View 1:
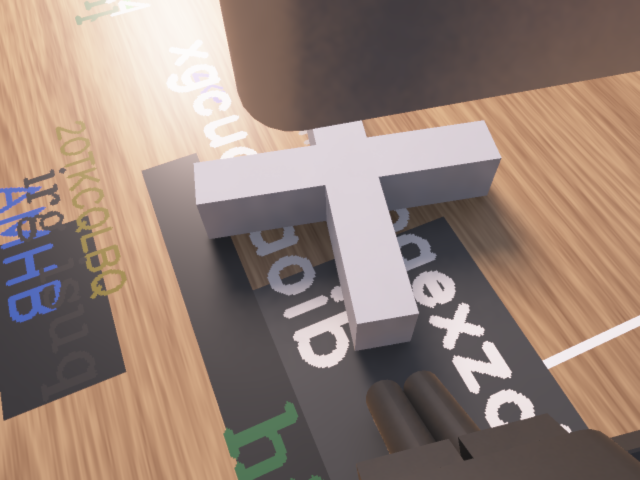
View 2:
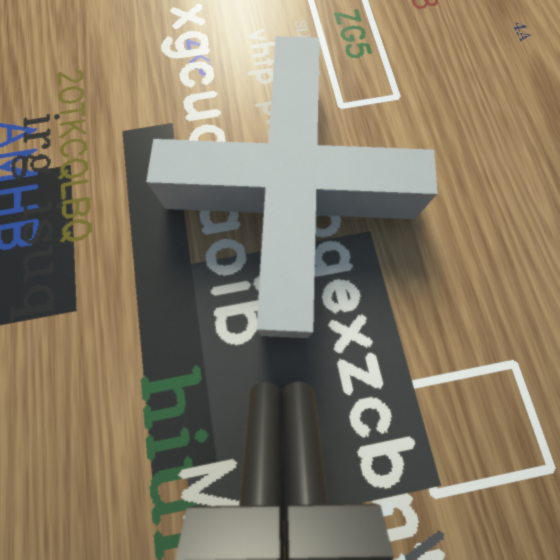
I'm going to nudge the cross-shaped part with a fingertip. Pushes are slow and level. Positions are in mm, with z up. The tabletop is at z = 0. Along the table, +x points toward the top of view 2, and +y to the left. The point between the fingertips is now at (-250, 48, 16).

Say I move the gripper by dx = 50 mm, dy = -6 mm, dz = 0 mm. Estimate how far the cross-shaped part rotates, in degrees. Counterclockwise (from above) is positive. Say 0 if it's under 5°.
0
